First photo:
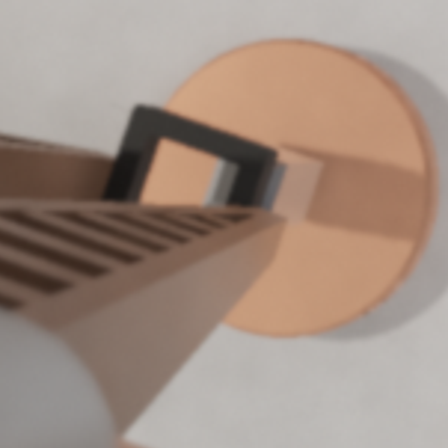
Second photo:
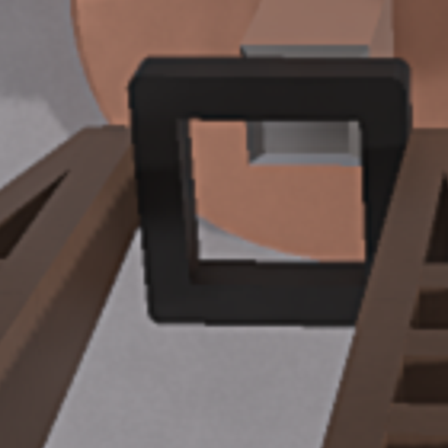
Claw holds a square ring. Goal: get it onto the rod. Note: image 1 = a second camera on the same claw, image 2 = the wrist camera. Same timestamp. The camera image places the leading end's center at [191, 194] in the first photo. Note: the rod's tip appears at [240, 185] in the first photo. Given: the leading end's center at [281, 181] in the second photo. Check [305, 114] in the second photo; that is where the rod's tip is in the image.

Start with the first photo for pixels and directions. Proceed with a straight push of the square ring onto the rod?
Yes. It's lined up and straight, so guide it straight on.
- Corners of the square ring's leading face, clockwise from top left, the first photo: [148, 103], [281, 149], [234, 287], [101, 239]
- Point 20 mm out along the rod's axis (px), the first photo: [189, 189]
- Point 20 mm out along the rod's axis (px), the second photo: [270, 207]
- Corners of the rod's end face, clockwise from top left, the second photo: [259, 73], [345, 74], [349, 154], [264, 153]
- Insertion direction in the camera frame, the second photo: [0.08, -0.40, 0.91]
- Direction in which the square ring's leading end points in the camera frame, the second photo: [0.09, -0.40, 0.91]
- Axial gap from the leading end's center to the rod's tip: 17.2 mm
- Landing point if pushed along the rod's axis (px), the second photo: [310, 102]
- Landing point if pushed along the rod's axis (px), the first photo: [235, 191]
